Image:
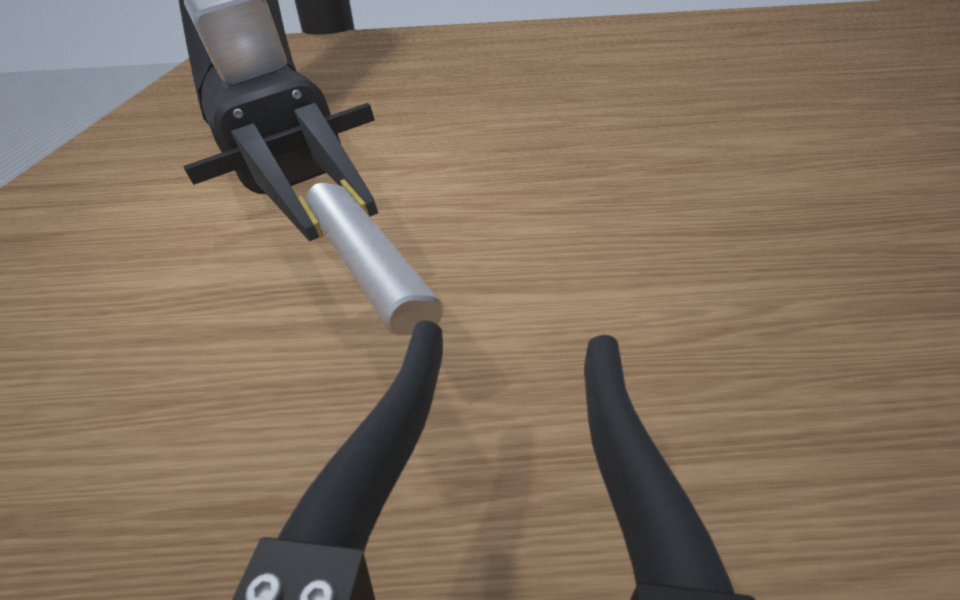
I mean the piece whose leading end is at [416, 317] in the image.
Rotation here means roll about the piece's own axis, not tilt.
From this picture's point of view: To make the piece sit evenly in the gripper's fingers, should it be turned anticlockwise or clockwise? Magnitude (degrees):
Anticlockwise, 31.7 deg

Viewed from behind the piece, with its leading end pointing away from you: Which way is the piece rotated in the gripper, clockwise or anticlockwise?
Anticlockwise
